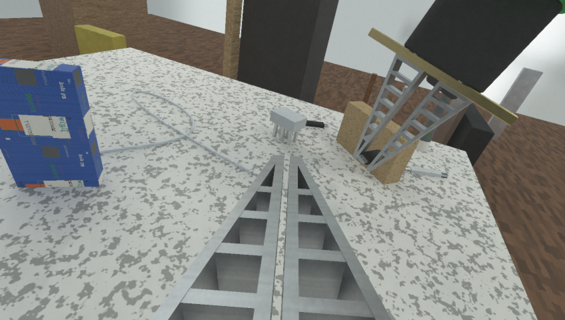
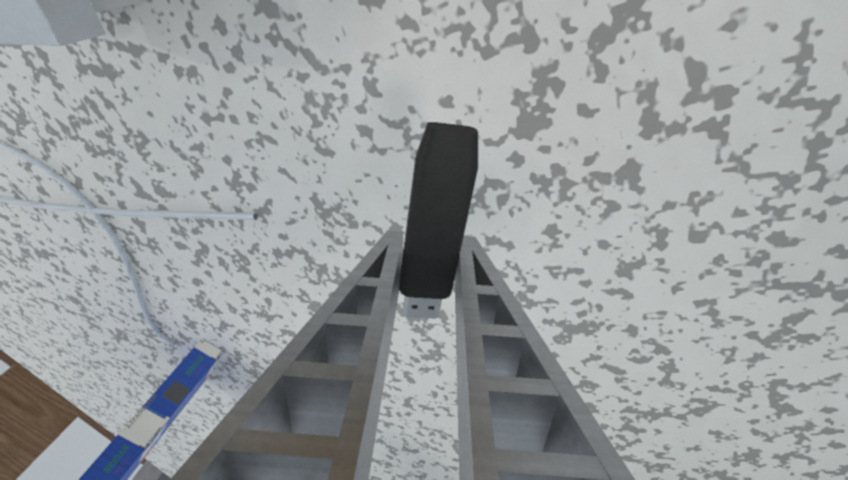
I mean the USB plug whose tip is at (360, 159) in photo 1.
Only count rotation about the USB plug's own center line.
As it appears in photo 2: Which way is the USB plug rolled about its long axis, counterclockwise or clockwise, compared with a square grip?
Counterclockwise
